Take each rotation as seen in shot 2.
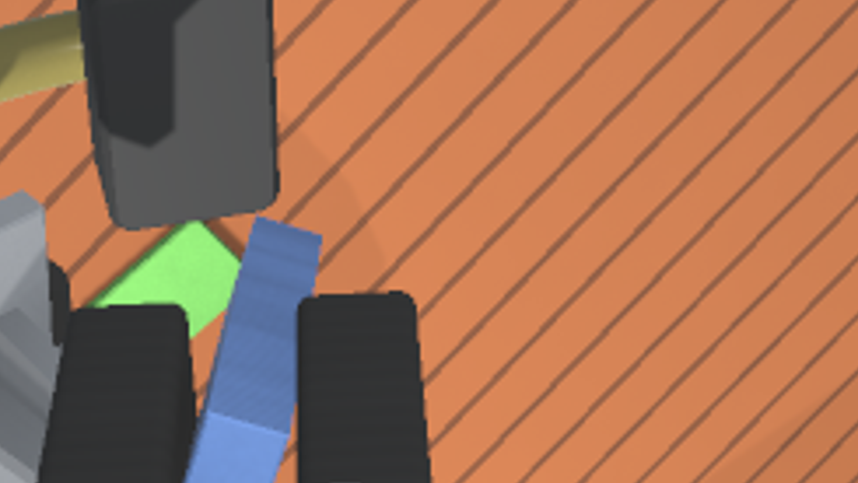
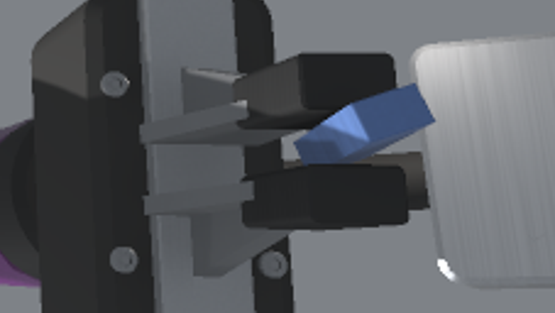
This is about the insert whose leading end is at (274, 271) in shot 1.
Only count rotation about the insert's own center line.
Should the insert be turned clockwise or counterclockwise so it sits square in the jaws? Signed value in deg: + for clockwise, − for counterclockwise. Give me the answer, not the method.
20

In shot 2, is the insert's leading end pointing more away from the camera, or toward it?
toward
